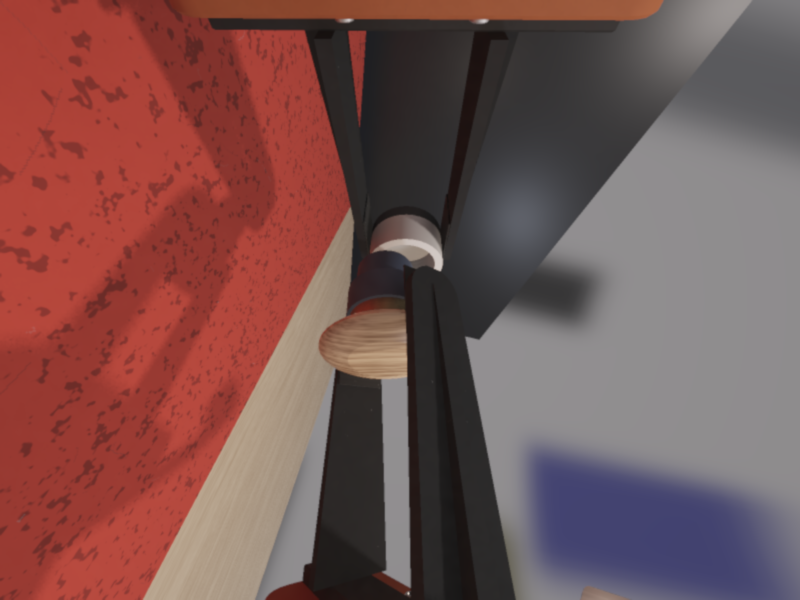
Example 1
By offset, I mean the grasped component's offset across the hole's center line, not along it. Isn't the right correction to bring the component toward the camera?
No
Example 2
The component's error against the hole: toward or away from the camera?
Toward
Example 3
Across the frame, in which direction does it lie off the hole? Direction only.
left
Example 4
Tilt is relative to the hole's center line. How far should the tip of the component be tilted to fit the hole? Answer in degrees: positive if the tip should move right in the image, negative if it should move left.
+4.1°
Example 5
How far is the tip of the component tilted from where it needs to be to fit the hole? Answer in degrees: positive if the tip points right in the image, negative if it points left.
-4.1°
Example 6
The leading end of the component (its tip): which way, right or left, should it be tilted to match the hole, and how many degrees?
Right, 4.1°
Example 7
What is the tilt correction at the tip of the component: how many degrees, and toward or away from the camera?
6.5° toward the camera
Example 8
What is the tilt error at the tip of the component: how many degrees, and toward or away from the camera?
6.5° away from the camera
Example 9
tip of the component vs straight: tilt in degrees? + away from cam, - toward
+6.5°
